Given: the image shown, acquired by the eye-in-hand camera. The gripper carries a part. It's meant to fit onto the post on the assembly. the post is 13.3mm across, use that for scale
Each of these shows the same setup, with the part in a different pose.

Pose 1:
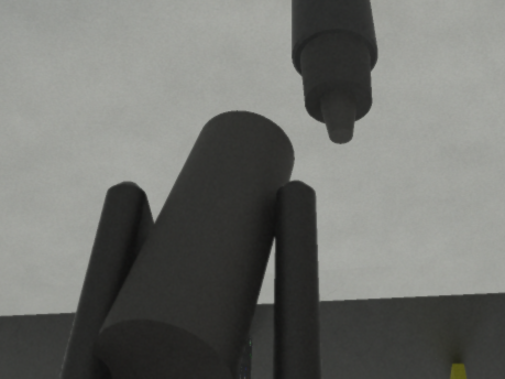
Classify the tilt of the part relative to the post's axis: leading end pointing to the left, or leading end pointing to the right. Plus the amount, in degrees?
10° right
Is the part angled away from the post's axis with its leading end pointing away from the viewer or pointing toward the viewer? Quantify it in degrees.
14° away
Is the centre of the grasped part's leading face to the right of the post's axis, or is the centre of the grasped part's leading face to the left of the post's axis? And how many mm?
15.8 mm left

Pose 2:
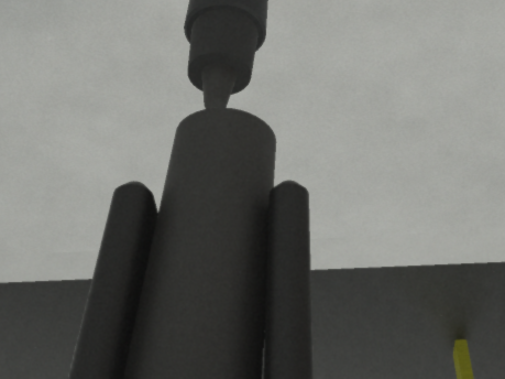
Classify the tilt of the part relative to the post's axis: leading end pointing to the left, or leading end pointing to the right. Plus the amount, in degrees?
1° right
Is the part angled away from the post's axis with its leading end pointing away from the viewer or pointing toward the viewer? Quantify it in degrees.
0°
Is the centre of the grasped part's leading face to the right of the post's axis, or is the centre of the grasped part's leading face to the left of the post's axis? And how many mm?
2.5 mm right

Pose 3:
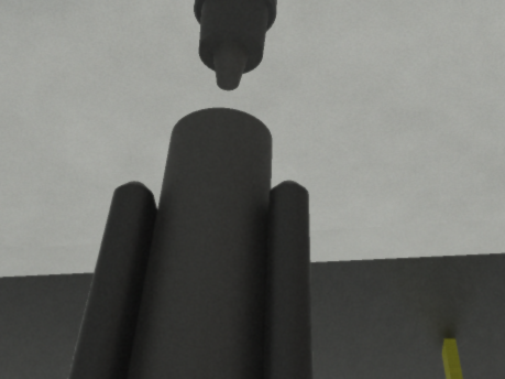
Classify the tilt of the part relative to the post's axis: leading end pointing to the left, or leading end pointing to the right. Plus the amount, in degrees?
0°
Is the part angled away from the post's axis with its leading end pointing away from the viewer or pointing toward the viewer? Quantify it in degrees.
0°
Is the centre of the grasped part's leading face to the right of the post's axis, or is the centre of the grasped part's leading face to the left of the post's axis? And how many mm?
0.0 mm

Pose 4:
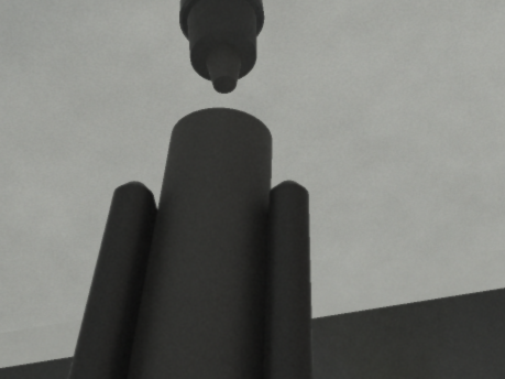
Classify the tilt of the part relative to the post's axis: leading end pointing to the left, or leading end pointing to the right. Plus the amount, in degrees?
6° right
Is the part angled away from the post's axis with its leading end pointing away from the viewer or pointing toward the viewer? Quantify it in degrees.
7° toward
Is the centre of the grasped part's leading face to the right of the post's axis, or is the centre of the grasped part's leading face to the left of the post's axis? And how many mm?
0.8 mm left

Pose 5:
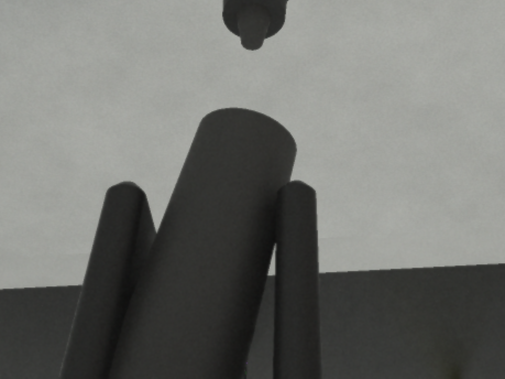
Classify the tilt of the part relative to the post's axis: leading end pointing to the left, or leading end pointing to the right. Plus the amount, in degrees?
11° right
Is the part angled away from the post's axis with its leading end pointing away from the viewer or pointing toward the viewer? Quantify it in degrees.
5° toward
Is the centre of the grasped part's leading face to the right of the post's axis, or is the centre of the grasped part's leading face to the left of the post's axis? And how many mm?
0.5 mm right

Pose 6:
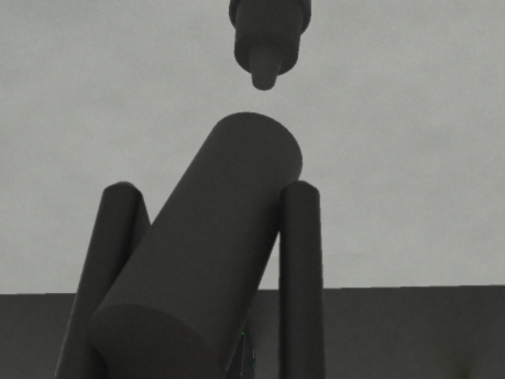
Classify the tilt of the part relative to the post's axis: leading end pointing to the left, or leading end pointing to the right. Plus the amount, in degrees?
14° right
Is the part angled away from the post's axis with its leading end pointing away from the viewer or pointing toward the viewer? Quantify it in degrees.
14° away
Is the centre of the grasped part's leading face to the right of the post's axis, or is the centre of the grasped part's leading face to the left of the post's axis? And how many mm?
0.3 mm left

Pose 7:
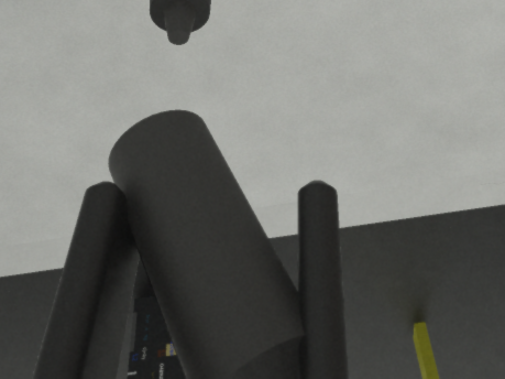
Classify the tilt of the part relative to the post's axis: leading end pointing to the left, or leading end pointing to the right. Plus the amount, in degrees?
22° left
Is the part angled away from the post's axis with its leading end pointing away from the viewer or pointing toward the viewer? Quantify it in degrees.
5° away
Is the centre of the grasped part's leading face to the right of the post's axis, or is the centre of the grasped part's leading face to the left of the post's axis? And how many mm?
2.1 mm left
